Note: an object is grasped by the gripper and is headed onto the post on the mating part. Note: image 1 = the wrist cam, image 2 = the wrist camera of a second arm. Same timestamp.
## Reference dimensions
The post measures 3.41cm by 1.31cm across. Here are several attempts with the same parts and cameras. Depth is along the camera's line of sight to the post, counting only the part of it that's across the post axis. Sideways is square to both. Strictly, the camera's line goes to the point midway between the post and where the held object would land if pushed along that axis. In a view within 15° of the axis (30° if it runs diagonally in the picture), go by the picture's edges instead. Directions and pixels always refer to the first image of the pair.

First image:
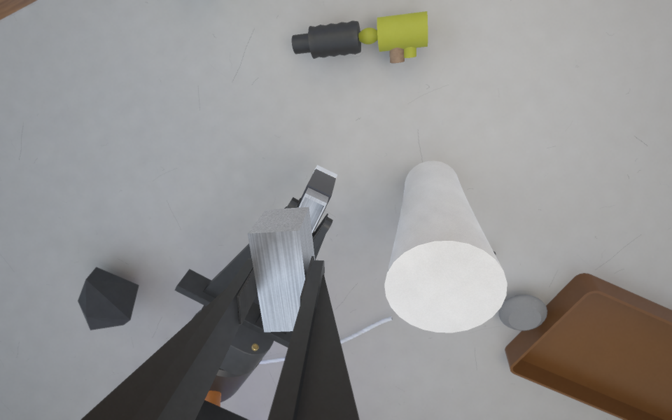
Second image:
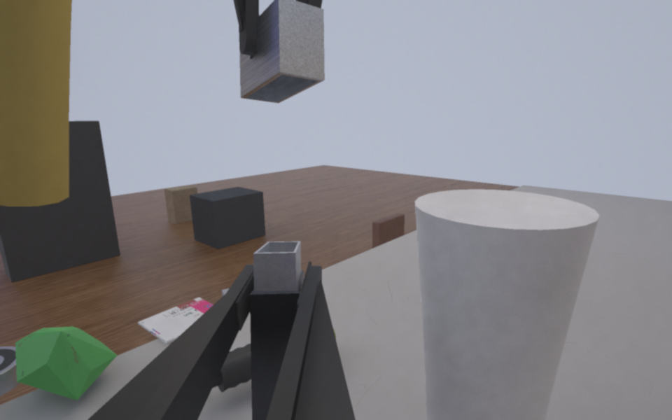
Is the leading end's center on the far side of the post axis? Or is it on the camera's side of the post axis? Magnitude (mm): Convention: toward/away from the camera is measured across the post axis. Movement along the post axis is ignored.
camera's side, 10.7 mm

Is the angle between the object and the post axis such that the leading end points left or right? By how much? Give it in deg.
0.0 degrees

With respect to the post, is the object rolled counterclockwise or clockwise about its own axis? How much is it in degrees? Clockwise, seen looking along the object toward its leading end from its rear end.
counterclockwise, 30.3 degrees

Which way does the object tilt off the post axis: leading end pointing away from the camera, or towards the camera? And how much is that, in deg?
towards, 0.5 degrees

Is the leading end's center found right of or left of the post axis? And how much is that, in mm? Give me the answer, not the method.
right, 0.4 mm
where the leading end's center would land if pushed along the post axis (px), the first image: (310, 208)

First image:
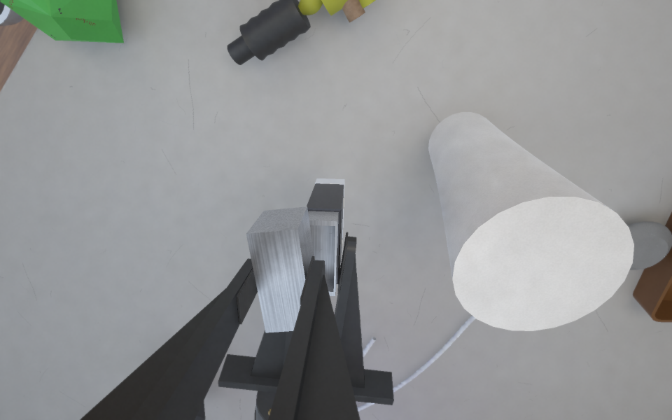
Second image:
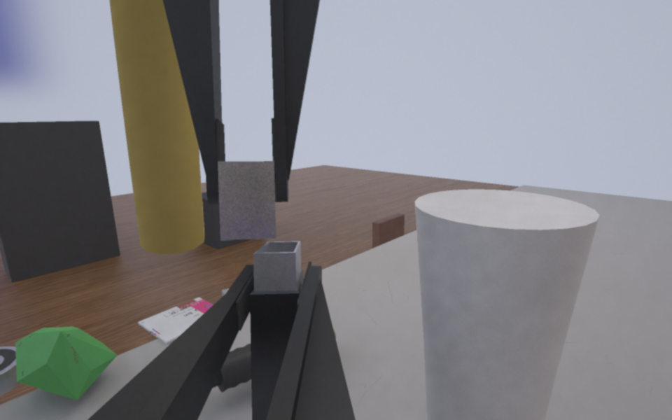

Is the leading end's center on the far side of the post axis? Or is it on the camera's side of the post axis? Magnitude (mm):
camera's side, 1.4 mm

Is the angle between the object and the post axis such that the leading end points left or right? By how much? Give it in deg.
right, 0.8 degrees

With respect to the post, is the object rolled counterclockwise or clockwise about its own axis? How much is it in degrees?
counterclockwise, 8.0 degrees

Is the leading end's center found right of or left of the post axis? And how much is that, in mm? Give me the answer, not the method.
left, 11.6 mm
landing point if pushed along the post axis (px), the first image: (294, 249)

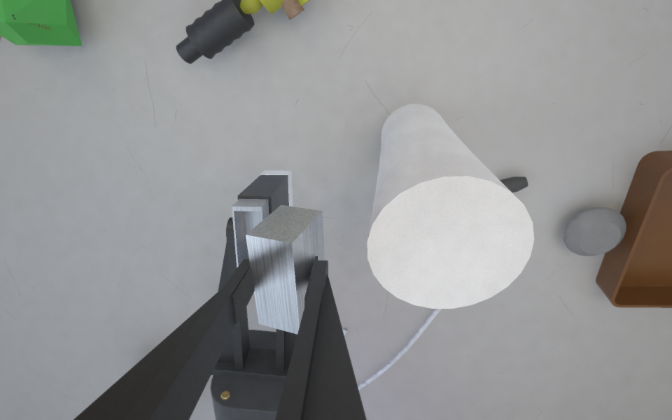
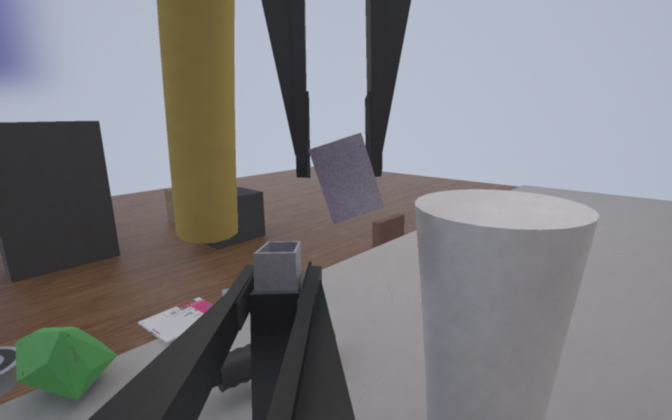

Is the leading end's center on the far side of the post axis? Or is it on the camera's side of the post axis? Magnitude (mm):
camera's side, 15.3 mm

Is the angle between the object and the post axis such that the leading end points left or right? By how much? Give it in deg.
right, 12.0 degrees

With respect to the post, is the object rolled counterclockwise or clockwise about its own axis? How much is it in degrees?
0.0 degrees

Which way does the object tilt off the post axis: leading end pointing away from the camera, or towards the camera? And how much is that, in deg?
towards, 15.5 degrees

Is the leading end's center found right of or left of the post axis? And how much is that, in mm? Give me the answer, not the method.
right, 21.8 mm
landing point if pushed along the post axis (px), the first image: (309, 237)

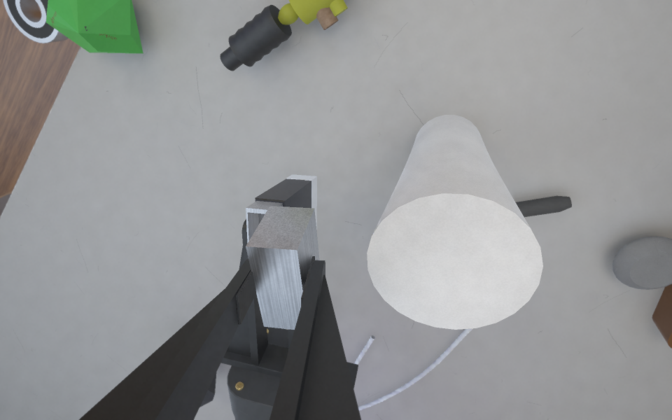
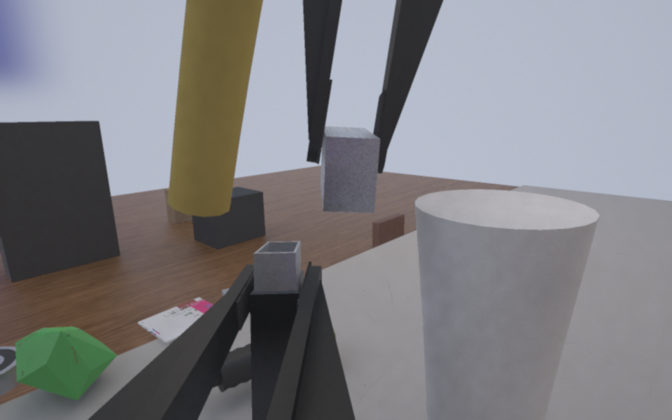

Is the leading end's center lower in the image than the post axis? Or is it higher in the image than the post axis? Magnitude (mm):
higher, 8.0 mm

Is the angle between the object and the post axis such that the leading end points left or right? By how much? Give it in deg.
left, 2.5 degrees

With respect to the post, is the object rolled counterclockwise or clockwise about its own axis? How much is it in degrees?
counterclockwise, 1.1 degrees

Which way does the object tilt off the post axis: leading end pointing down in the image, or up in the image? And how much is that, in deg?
up, 15.8 degrees

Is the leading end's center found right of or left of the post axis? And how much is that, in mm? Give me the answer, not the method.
right, 23.9 mm
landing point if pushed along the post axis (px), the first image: (310, 232)

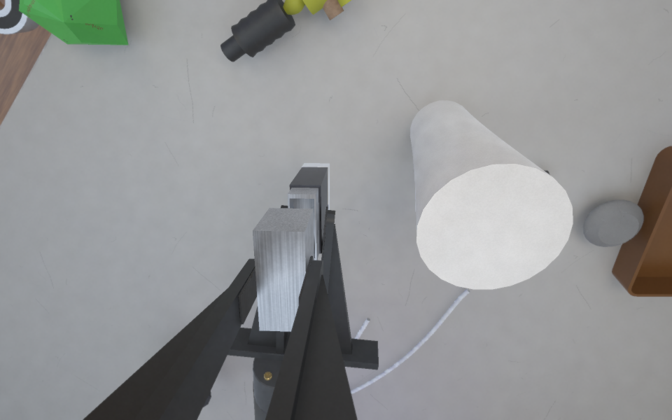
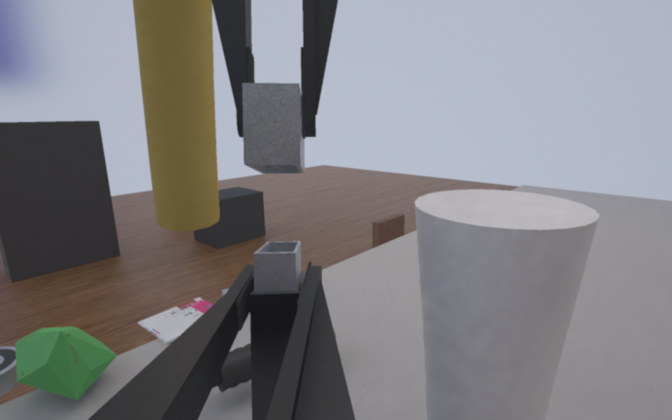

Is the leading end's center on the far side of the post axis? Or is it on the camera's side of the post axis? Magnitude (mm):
0.0 mm

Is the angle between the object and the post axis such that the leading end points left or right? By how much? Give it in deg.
0.0 degrees

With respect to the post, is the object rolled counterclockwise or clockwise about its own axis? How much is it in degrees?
0.0 degrees

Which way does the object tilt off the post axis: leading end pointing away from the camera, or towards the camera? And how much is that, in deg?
0.0 degrees

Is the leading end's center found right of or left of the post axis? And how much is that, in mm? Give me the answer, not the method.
0.0 mm
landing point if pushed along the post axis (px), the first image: (302, 229)

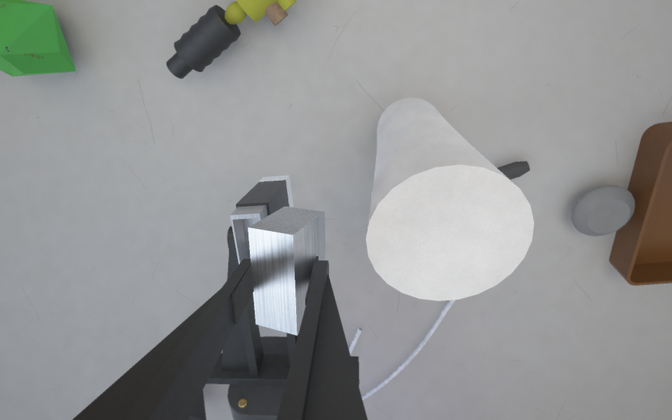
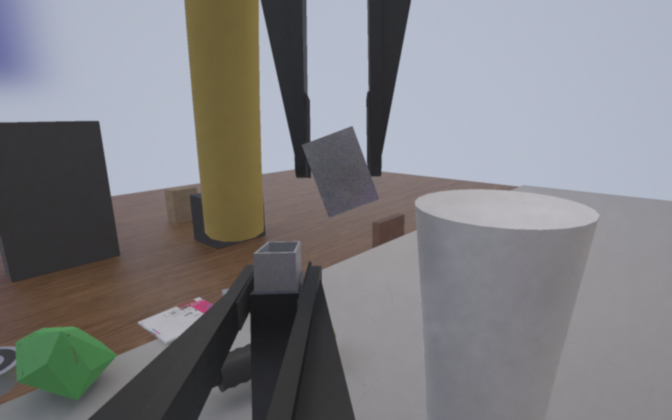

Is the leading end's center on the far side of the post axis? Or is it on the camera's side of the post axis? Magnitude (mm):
camera's side, 16.7 mm

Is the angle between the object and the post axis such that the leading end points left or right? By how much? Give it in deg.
right, 17.0 degrees

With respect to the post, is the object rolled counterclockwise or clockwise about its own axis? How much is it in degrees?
clockwise, 5.1 degrees

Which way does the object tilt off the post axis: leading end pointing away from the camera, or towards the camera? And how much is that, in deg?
towards, 9.8 degrees

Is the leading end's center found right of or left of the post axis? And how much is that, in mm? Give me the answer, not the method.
right, 21.3 mm
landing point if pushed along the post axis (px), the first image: (310, 240)
